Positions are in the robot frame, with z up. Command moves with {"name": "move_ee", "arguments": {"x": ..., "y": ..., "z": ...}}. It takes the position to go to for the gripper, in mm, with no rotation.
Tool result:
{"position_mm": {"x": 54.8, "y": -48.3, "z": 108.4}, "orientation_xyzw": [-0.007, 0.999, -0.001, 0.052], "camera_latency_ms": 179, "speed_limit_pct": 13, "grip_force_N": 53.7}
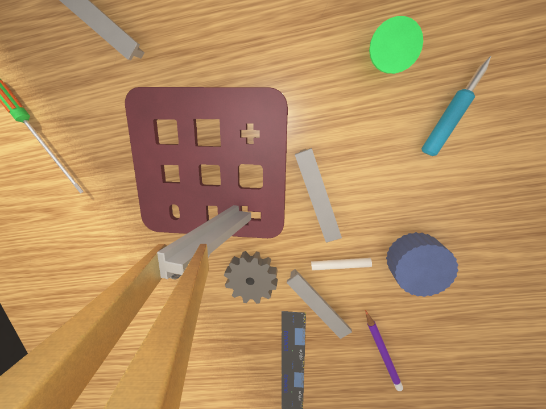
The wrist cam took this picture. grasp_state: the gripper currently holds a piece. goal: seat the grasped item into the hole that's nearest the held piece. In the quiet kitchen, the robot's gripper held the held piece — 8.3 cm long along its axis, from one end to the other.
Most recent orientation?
[-0.007, 0.999, -0.001, 0.052]
